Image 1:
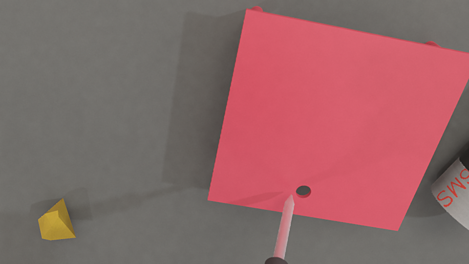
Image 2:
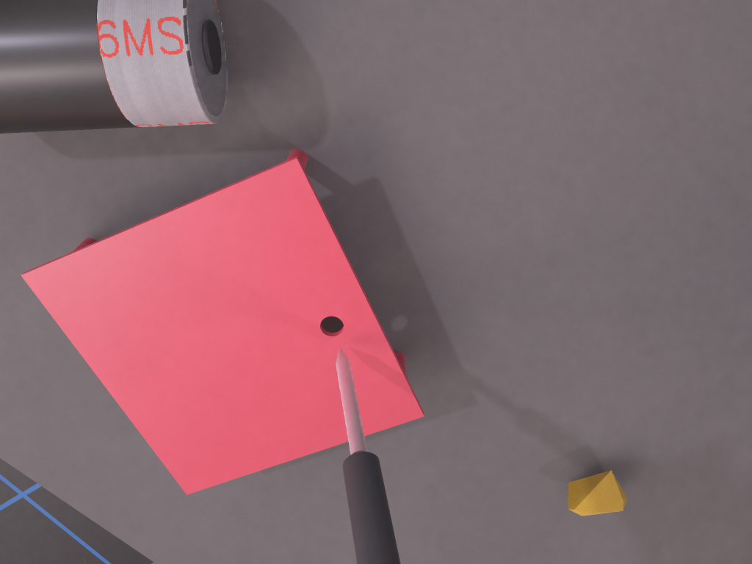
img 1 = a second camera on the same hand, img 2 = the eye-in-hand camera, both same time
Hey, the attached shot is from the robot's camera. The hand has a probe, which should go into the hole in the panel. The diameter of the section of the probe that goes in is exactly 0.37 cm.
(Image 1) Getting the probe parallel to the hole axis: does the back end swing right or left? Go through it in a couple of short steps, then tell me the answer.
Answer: Tip at (291, 194)
30 mm back along its center line: (280, 250)
If it were straight, that would be at (301, 248)
The difference has a component of 21.2 px left
At about 3.03 px/mm, that's 21.2 / 3.03 = 7.0 mm
Its back end leans asin(7.0 / 30) = 13° that way, so its tip points right
=> Right

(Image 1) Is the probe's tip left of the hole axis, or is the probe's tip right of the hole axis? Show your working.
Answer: Tip at (291, 194), hole at (303, 191)
Gap along the axis ≈ 3.2 mm
Pushed straight in, it lands at (290, 190)
Its miss has a component of 12.4 px left
Scale that way ≈ 2.54 px/mm
Offset = 12.4 / 2.54 = 4.9 mm
=> Left

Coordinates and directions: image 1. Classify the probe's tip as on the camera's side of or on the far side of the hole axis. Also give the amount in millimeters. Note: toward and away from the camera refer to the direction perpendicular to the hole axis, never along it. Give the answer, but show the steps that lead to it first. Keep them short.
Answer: Image 1: tip at (291, 194), hole at (303, 191)
Image 2: tip at (340, 348), hole at (331, 326)
Let g be the gap along the axis, d the offset away from image 1's camera, and s the offset to the right in image 1
s ≈ -4.9 mm
In image 1 it looks 0.2 mm out along the axis: 0.59 g + 0.81 d + 0.02 s = 0.2
In image 2 it looks 5.4 mm out along the axis: 0.52 g - 0.71 d - 0.48 s = 5.4
Solving: g = 3.2 mm, d = -2.0 mm
=> 2.0 mm to the camera's side

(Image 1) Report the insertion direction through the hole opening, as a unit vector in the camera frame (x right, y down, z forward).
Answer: [0.01, -0.46, 0.89]

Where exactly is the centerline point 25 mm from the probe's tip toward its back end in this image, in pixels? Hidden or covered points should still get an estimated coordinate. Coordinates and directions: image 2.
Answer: (353, 421)

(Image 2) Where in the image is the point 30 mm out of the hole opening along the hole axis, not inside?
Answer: (322, 397)

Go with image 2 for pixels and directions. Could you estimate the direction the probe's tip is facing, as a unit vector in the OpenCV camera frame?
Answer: [-0.17, -0.59, 0.79]

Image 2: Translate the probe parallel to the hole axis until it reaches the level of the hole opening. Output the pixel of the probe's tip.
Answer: (341, 342)
